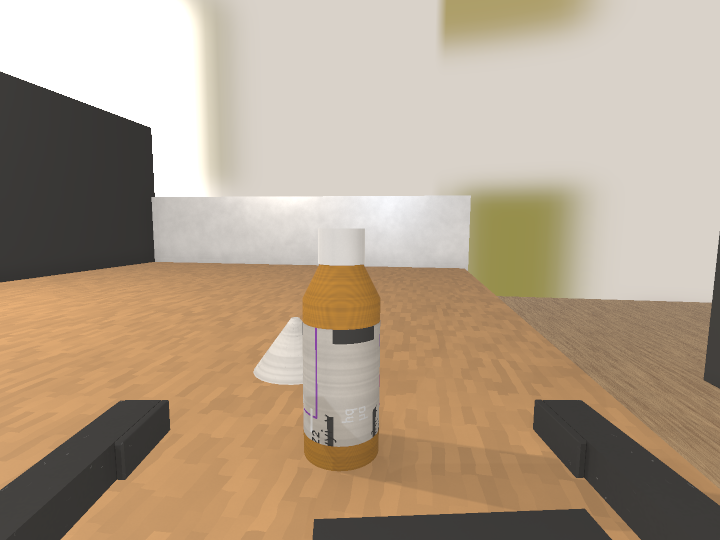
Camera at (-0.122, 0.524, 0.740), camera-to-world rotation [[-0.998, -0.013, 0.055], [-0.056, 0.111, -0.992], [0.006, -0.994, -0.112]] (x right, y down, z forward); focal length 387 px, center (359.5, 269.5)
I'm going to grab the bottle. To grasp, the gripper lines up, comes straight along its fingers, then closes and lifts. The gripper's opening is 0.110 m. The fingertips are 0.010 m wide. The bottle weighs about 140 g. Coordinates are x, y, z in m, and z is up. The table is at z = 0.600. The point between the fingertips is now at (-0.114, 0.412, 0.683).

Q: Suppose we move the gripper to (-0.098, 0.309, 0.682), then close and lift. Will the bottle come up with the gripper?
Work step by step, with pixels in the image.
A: Open fingertips: (241, 327) and (434, 328)
Their height above the table: 0.082 m
Way in: clear.
The fingers overlap it by 0.008 m from their tips.
They meet a corner or a slope.
That's too steep for friction to hold.
Answer: No.

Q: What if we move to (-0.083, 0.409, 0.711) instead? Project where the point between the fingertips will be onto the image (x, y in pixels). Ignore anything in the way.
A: (253, 320)

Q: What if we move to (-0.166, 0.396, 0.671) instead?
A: (508, 430)

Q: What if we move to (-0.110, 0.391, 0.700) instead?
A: (345, 339)

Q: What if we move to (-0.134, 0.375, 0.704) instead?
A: (411, 319)

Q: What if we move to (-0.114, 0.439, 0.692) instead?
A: (344, 431)

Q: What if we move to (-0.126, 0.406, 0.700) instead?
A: (393, 354)

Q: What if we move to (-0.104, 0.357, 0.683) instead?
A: (339, 354)
